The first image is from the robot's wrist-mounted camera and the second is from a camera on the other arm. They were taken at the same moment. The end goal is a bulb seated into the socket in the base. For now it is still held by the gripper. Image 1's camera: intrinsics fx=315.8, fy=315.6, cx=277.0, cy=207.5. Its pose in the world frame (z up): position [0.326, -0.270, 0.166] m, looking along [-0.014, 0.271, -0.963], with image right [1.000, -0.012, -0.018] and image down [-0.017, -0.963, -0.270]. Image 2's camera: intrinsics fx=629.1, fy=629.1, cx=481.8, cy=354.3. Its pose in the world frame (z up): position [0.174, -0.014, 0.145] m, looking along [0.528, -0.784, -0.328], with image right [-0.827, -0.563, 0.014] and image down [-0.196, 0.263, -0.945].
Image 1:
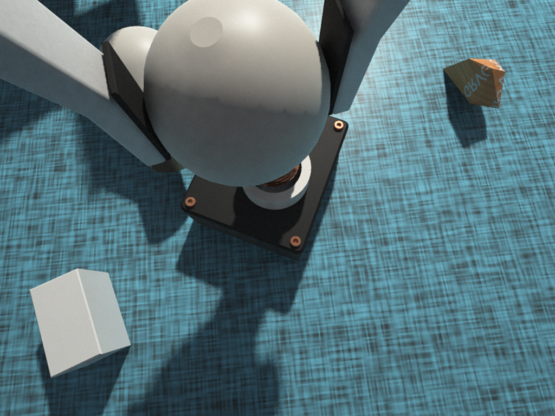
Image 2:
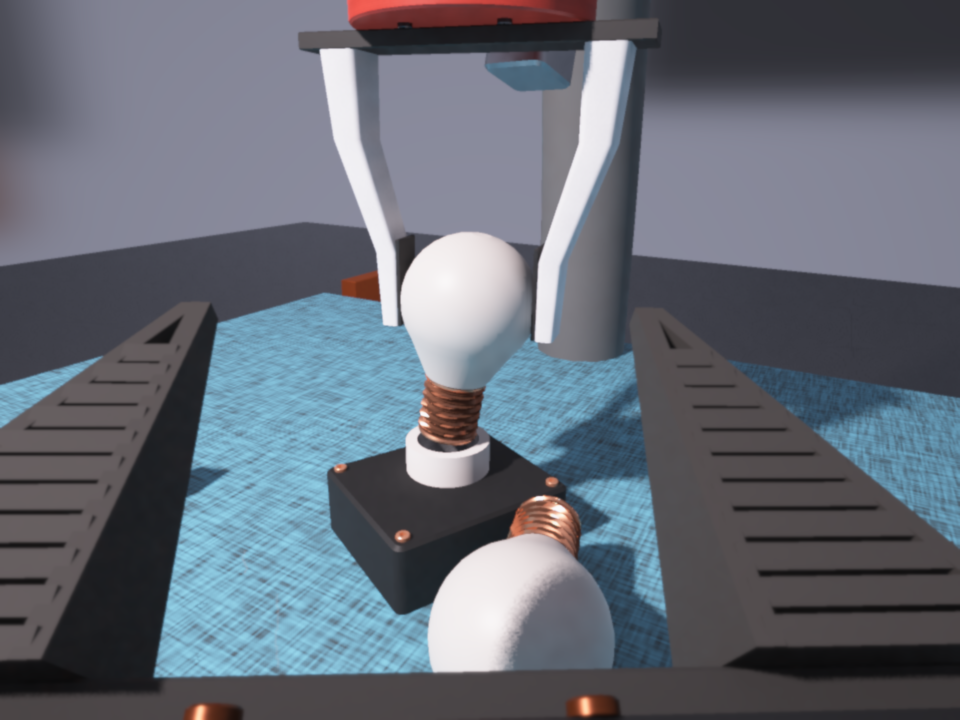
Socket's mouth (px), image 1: (274, 166)
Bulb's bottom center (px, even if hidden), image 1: (273, 162)
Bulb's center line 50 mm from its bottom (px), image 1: (247, 110)
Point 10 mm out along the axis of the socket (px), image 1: (273, 158)
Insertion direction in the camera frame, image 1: [0.02, 0.27, 0.96]
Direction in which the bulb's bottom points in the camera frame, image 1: [0.17, 0.20, 0.97]
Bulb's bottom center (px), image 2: (446, 431)
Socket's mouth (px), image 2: (448, 438)
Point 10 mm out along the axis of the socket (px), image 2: (447, 416)
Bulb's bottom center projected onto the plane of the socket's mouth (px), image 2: (446, 438)
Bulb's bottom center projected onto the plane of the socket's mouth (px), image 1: (274, 165)
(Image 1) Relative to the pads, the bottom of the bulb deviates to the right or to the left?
Right
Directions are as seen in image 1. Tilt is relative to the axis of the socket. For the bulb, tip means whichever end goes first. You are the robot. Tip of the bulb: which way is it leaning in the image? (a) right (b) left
a
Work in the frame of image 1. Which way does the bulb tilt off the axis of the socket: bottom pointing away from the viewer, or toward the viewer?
Away
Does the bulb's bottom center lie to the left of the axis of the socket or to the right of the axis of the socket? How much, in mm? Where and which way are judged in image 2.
0 mm
